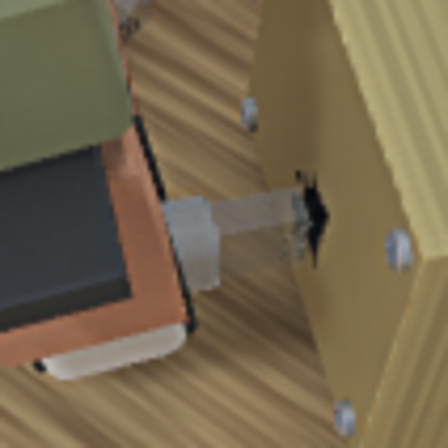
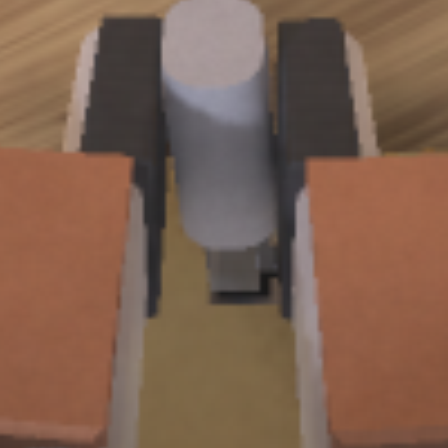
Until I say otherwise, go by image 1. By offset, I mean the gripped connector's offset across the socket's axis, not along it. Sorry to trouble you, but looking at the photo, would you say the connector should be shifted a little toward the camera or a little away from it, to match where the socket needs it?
away

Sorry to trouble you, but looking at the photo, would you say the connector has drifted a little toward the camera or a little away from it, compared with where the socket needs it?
toward

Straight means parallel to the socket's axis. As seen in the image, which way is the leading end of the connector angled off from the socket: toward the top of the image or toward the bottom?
top

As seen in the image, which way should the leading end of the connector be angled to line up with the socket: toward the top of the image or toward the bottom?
bottom

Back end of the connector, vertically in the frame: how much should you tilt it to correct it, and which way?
3°, up
